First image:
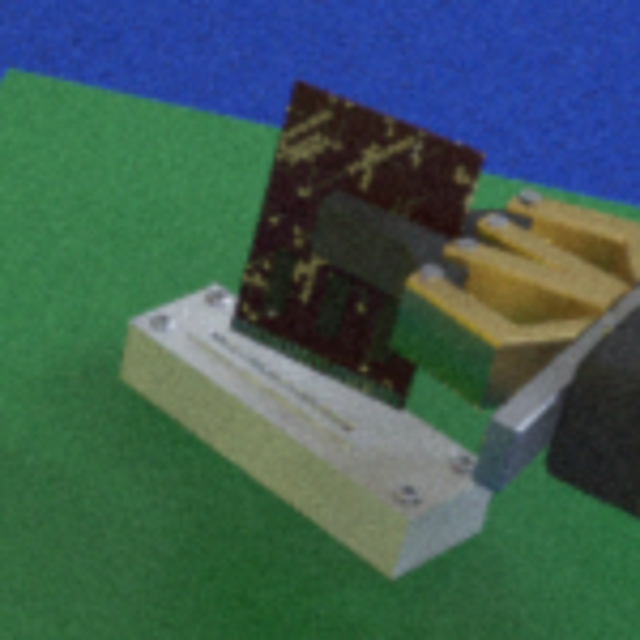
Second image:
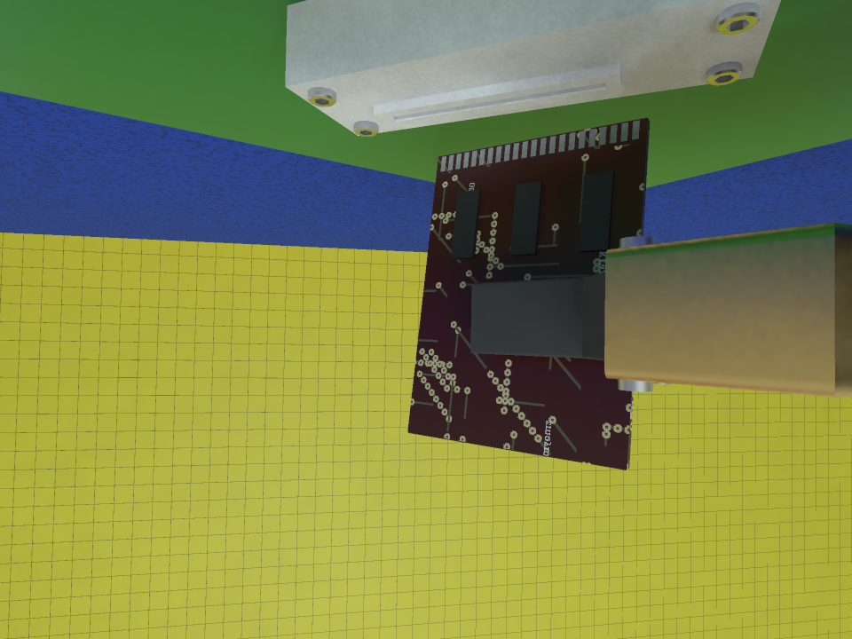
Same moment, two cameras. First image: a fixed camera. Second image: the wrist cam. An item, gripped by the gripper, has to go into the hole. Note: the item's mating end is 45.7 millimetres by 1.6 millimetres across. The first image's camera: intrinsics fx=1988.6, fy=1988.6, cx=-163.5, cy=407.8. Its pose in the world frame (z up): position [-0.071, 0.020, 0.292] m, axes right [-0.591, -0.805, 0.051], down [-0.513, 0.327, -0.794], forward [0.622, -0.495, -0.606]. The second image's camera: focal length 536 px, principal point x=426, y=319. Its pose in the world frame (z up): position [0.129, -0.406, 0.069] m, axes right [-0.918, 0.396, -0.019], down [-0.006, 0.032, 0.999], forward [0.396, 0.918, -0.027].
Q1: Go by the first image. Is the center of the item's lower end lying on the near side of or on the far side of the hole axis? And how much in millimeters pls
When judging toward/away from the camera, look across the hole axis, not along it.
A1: Near side, 5.6 mm
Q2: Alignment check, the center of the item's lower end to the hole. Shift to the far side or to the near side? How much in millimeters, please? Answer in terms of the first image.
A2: Far side, 5.6 mm
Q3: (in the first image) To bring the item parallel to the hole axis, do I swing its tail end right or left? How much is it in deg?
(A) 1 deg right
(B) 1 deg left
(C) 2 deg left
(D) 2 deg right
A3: C
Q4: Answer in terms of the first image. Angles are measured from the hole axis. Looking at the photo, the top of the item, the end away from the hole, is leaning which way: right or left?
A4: right
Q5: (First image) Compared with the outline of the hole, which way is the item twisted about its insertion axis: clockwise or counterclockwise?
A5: It's twisted counterclockwise.
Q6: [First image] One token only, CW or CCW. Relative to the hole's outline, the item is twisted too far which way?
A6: CCW
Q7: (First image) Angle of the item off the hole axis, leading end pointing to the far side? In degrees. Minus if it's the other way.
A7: -7
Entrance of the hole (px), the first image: x=279, y=380
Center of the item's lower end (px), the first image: x=314, y=369
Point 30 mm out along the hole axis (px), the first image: x=304, y=273
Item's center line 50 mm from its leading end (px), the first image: x=372, y=170
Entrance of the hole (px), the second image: x=490, y=104
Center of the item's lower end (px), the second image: x=532, y=140
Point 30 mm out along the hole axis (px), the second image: x=488, y=244
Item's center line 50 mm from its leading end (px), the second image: x=511, y=381
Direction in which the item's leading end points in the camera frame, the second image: [0.11, -0.99, 0.13]
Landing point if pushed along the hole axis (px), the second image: x=533, y=98
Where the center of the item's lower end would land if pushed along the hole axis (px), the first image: x=306, y=400
